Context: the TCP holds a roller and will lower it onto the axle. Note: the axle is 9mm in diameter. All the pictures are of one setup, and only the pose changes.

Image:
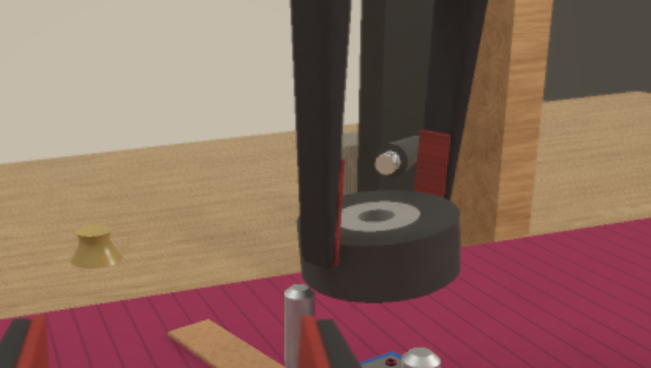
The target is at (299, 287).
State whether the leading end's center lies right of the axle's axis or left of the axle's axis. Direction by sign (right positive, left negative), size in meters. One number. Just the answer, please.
0.0229

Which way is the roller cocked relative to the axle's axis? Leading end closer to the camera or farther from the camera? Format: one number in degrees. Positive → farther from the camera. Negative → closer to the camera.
2

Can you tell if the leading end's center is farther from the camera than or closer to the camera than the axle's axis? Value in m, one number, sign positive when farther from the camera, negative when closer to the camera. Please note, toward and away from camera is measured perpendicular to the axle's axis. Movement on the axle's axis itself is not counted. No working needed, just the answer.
0.0081

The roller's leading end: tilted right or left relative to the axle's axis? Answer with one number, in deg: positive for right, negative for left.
5
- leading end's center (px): (379, 270)
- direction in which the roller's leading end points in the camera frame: [0.14, 0.92, 0.36]

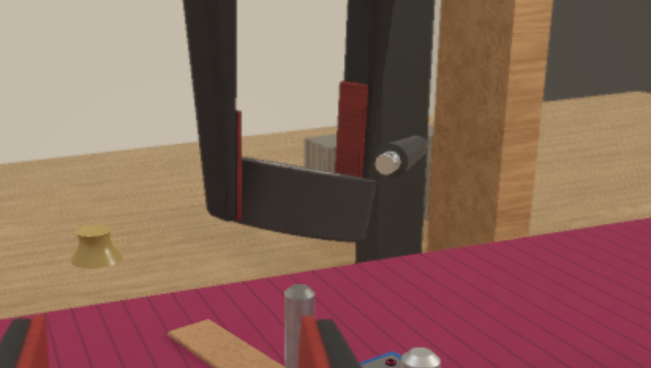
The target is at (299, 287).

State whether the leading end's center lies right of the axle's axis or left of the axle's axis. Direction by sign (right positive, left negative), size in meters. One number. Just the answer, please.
-0.0038

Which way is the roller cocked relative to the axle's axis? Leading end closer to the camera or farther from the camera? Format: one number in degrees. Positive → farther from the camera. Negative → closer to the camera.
-13

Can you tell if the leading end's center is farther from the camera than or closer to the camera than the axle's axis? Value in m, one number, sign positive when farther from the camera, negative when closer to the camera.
0.0043

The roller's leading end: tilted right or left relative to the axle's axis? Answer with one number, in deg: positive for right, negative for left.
-11
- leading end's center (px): (285, 225)
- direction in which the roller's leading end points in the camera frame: [-0.17, 0.97, 0.15]

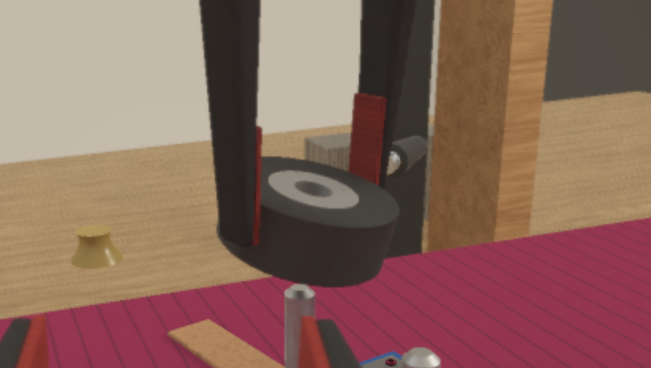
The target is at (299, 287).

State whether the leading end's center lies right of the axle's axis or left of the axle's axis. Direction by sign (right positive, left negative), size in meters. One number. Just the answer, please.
-0.0004

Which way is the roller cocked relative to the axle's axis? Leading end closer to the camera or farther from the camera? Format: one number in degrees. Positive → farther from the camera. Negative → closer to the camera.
4

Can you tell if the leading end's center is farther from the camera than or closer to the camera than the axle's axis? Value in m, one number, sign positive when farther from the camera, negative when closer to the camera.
-0.0117

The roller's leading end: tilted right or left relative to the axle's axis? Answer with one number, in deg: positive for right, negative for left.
-14
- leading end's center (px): (297, 246)
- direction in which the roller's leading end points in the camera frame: [-0.17, 0.88, 0.44]

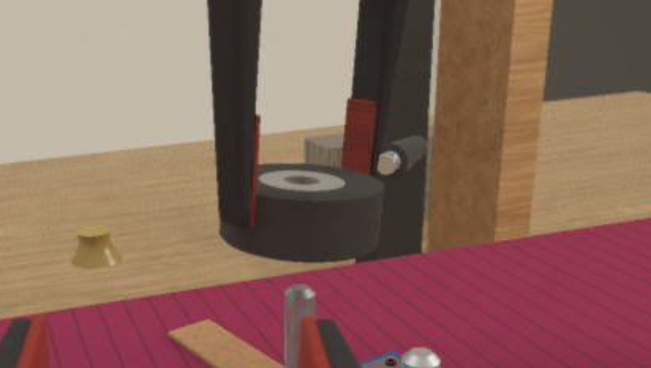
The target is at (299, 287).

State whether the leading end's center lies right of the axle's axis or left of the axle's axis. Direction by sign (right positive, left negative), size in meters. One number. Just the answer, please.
-0.0005

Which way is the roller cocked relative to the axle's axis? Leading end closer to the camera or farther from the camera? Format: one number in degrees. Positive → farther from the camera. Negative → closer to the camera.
-2

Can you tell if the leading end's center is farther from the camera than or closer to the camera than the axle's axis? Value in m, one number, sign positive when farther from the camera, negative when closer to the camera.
0.0032

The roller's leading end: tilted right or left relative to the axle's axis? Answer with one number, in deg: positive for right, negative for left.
-4
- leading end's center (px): (297, 237)
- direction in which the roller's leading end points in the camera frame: [-0.02, 0.95, 0.32]

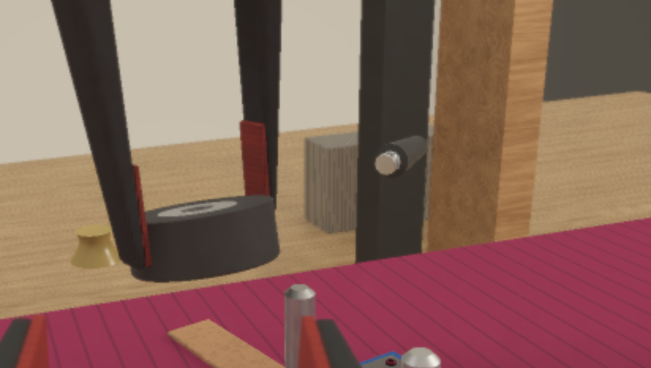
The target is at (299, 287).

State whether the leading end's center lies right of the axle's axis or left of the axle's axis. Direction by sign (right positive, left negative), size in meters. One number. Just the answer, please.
-0.0276

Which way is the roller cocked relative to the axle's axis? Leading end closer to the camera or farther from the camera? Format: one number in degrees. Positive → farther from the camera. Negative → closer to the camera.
-10

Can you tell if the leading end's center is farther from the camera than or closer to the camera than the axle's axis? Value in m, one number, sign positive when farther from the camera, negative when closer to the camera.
0.0080

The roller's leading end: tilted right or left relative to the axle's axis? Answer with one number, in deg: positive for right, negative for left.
7
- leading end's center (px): (205, 264)
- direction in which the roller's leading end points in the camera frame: [0.15, 0.97, 0.16]

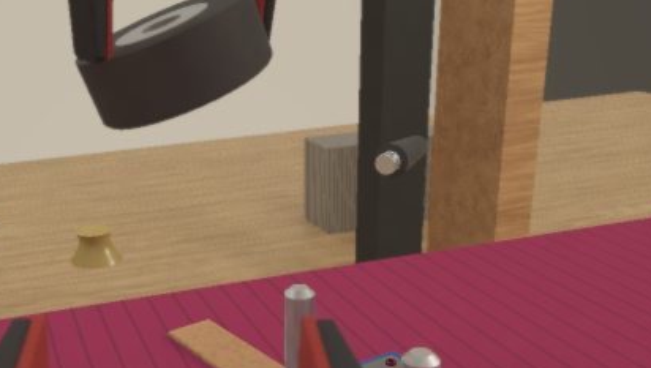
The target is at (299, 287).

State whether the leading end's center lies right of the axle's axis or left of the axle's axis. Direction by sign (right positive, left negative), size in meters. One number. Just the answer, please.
-0.0286

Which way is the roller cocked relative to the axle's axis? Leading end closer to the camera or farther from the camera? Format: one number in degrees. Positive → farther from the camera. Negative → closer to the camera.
6

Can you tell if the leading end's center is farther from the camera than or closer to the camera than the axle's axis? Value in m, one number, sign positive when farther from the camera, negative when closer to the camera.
-0.0168

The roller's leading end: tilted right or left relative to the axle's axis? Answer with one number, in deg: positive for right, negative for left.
19
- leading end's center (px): (187, 88)
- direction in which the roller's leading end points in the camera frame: [0.38, 0.84, 0.39]

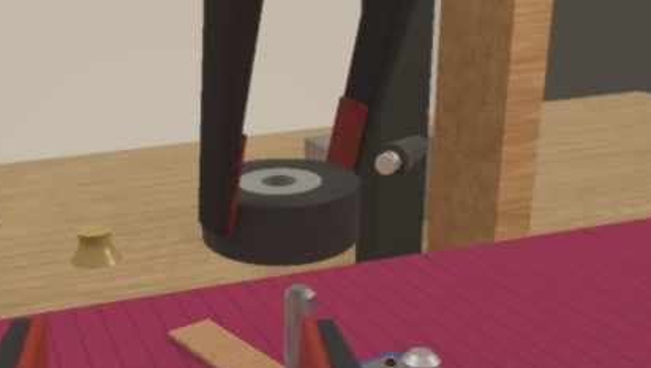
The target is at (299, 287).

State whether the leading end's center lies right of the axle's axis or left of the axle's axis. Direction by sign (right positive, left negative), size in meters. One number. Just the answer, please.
-0.0057

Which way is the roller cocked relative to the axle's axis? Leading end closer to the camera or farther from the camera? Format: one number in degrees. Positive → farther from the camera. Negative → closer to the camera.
2

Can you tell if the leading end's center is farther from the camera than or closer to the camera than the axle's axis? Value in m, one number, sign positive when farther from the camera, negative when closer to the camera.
0.0064

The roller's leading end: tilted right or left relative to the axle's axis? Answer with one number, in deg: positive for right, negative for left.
0
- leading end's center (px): (279, 236)
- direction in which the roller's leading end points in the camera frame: [0.06, 0.92, 0.38]
